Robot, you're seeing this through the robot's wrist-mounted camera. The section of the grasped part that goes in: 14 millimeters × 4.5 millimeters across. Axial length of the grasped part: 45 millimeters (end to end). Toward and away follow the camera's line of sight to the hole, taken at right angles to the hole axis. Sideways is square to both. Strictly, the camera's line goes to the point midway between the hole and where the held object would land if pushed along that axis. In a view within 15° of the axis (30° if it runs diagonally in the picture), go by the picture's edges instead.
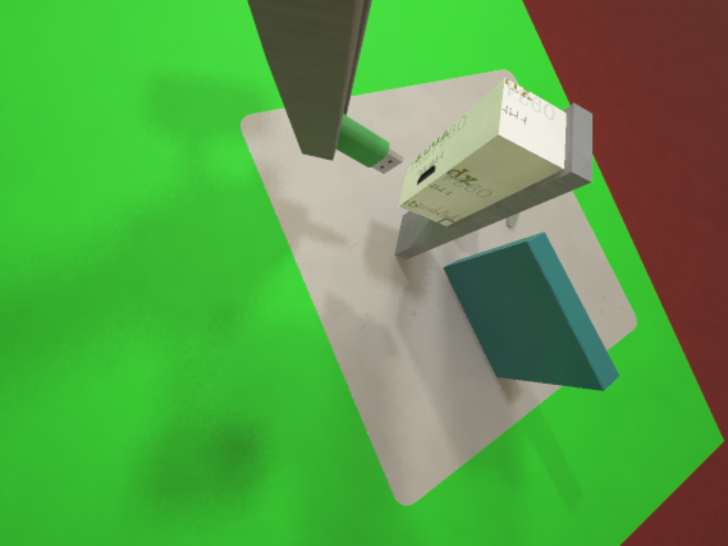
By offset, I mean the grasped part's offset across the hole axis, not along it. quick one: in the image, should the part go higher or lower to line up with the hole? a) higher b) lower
a
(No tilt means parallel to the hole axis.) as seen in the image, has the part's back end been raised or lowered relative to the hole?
it's been raised.
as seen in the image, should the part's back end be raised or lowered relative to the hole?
it should be lowered.
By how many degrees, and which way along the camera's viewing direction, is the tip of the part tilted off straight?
8° away from the camera
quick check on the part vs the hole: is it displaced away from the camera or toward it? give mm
away from the camera, 2.5 mm
